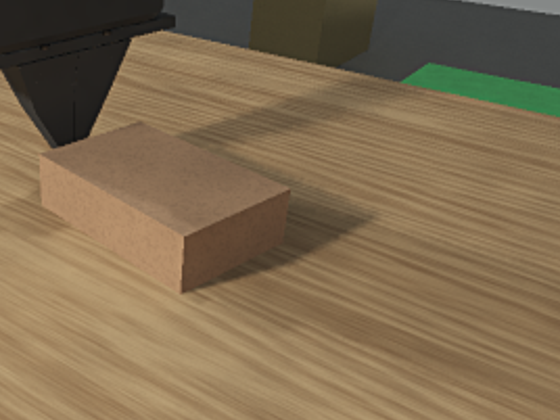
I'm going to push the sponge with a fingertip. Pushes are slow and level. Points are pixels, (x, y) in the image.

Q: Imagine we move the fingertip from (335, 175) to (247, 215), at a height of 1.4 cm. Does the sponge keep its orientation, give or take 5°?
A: No.
